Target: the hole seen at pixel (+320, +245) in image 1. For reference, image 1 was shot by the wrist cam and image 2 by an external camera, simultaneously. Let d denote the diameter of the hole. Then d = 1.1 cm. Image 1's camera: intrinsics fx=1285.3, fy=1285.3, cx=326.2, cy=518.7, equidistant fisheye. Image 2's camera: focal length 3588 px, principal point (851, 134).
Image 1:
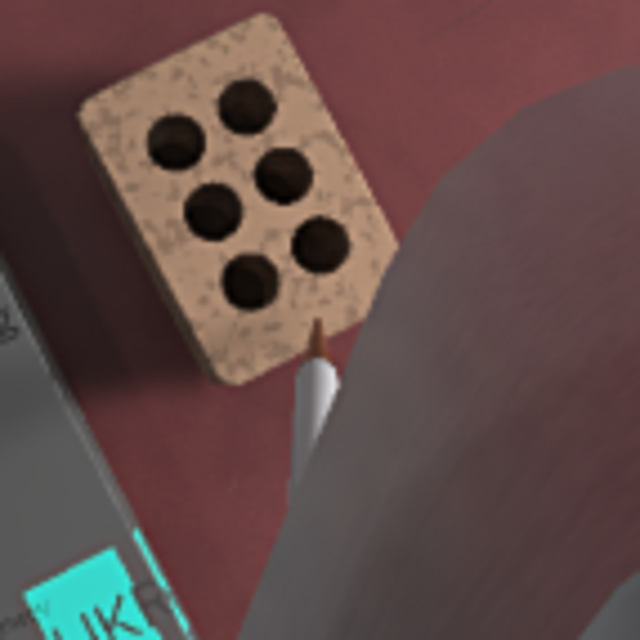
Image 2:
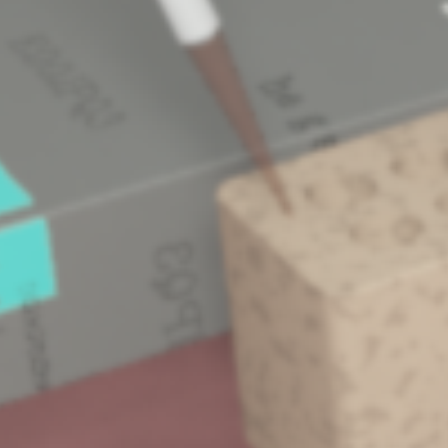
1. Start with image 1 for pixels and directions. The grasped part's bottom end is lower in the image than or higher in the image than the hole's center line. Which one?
Lower
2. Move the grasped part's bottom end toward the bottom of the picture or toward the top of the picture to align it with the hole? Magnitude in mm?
Up, 14 mm
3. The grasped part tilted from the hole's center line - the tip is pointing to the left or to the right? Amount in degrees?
Right, 8 deg
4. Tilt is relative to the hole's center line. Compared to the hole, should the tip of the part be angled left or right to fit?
Left.
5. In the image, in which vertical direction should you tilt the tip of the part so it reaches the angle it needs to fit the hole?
Down
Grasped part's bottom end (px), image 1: (317, 319)
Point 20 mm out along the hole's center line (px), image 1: (337, 233)
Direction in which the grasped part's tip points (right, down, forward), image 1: [0.00, -0.44, 0.90]
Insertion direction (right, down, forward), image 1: [-0.14, -0.11, 0.98]
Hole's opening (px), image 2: (386, 230)
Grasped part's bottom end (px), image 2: (290, 216)
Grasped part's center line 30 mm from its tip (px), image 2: (202, 39)
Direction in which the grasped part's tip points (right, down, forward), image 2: [0.37, 0.86, 0.36]
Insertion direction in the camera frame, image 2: [0.02, 0.88, 0.48]
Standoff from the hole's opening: 3 mm
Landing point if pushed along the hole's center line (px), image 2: (292, 233)
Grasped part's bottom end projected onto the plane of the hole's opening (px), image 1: (315, 320)
